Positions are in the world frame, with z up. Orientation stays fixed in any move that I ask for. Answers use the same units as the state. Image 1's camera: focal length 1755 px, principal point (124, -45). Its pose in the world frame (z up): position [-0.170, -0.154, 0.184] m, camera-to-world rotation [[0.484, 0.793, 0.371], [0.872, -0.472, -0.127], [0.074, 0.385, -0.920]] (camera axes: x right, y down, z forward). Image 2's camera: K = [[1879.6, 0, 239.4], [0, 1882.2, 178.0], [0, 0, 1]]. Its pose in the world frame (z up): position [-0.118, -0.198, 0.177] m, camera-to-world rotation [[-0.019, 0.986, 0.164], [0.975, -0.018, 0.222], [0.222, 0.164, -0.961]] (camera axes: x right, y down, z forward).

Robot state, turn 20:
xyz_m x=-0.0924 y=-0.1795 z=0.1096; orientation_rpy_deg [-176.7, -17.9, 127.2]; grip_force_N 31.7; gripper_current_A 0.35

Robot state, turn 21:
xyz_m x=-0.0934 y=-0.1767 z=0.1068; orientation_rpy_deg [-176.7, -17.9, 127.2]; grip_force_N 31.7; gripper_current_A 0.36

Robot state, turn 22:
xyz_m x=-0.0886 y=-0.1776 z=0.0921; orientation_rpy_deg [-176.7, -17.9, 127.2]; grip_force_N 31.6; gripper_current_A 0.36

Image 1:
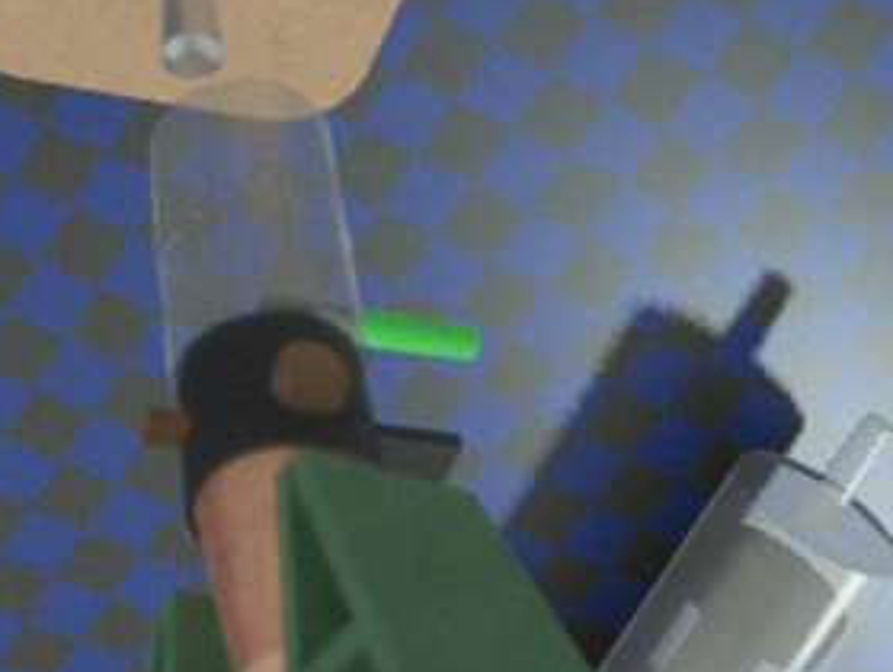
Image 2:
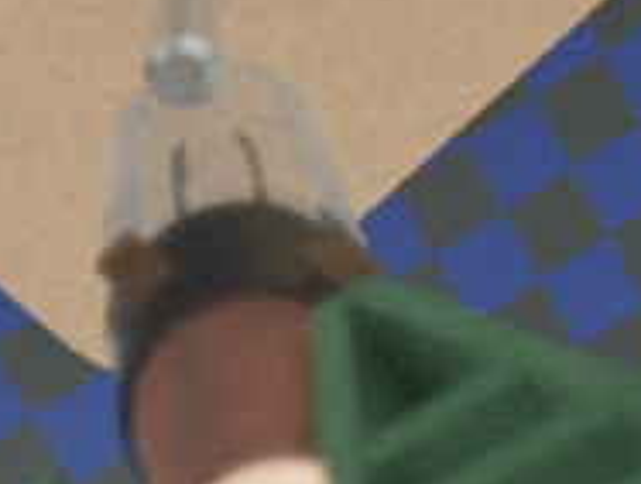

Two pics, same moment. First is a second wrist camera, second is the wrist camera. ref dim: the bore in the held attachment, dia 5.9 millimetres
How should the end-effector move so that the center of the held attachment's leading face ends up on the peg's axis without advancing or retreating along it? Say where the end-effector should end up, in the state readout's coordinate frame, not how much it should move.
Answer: x=-0.0920 y=-0.1801 z=0.0924

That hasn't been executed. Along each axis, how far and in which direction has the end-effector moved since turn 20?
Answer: x=0.0038 y=0.0019 z=-0.0175

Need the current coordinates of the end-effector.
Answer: x=-0.0886 y=-0.1776 z=0.0921

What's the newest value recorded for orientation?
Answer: [-176.7, -17.9, 127.2]
